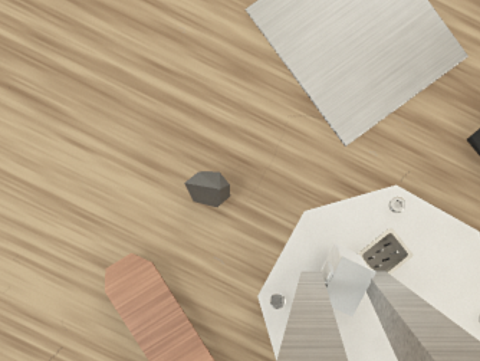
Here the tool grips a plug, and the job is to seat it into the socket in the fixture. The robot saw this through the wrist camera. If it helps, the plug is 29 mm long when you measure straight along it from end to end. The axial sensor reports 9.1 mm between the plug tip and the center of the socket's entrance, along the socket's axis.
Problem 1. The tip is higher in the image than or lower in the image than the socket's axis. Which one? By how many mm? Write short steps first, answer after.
Tip at (339, 266), socket at (385, 255)
Gap along the axis ≈ 9.1 mm
Pushed straight in, it lands at (335, 267)
Its miss has a component of 12.6 px toward the bottom of the picture
Scale that way ≈ 2.62 px/mm
Offset = 12.6 / 2.62 = 4.8 mm
So: Lower, 4.8 mm
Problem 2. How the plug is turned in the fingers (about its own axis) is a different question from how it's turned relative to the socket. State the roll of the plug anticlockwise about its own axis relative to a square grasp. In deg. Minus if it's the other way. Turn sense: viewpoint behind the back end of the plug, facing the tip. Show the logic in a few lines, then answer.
Across its tip, its midline runs from (330, 283) to (348, 249)
Square in the fingers, that would run from (338, 285) to (339, 247)
So it's rolled about 25° clockwise
So: -25
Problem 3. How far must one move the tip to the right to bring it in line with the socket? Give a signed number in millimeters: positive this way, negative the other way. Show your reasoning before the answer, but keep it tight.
Tip at (339, 266), socket at (385, 255)
Gap along the axis ≈ 9.1 mm
Pushed straight in, it lands at (335, 267)
Its miss has a component of 49.6 px to the left
Scale that way ≈ 2.6 px/mm
Offset = 49.6 / 2.6 = 19.1 mm
So: 19.1
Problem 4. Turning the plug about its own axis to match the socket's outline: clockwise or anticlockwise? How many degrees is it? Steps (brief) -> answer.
Across its tip, its midline runs from (330, 283) to (348, 249)
Matched to the socket, that would run from (323, 278) to (354, 254)
So it's rolled about 26° anticlockwise
So: Clockwise, 26°
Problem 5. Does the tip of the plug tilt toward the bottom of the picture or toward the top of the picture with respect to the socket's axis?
Up
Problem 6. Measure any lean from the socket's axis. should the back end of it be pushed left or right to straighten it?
right
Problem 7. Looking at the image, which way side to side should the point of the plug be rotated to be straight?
Left
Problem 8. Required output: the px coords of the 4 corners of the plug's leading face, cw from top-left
(334, 242), (361, 255), (343, 289), (316, 277)
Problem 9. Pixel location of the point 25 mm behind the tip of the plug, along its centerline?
(346, 283)
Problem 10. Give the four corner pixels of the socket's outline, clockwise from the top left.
(360, 255), (390, 231), (409, 255), (379, 279)
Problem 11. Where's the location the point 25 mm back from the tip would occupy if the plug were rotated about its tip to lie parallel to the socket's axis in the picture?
(350, 262)
